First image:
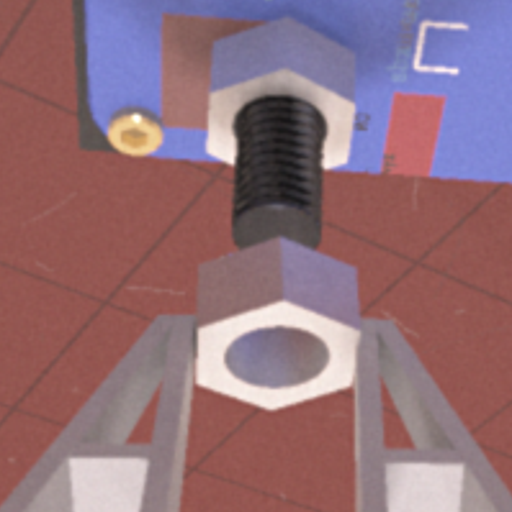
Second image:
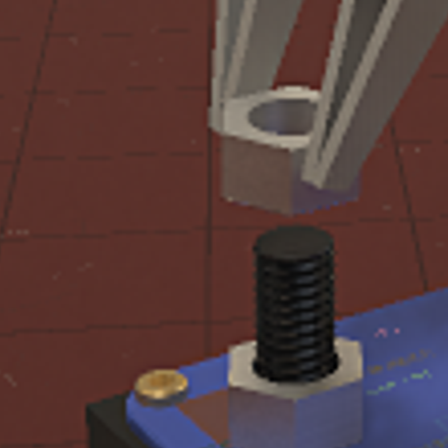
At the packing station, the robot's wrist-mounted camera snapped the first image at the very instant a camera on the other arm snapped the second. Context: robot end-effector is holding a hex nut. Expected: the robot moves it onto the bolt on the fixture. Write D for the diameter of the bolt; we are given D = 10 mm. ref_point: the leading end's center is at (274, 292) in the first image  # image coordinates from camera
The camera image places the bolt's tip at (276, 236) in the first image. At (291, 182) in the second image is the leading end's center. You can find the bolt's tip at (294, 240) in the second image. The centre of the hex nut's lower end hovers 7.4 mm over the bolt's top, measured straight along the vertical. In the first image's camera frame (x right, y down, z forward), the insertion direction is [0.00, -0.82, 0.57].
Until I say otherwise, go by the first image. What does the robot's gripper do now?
Tilt the hex nut's rear end 3° to the left, pivoting on its leading end. Then guide it straight on.
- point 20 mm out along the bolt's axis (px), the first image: (271, 389)
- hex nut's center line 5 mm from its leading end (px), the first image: (276, 330)
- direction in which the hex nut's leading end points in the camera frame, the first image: [-0.06, -0.82, 0.56]
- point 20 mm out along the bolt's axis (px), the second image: (291, 82)
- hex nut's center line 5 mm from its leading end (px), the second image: (292, 144)
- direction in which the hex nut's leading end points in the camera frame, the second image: [-0.05, 0.96, 0.26]
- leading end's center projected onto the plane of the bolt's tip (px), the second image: (292, 241)
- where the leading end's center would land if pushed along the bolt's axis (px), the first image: (276, 238)
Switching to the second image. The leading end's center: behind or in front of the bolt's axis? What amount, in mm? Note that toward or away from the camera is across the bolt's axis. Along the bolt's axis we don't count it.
0.1 mm in front
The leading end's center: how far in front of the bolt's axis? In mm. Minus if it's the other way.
+0.1
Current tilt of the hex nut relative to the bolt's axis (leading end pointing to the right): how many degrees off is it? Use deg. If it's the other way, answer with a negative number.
-2
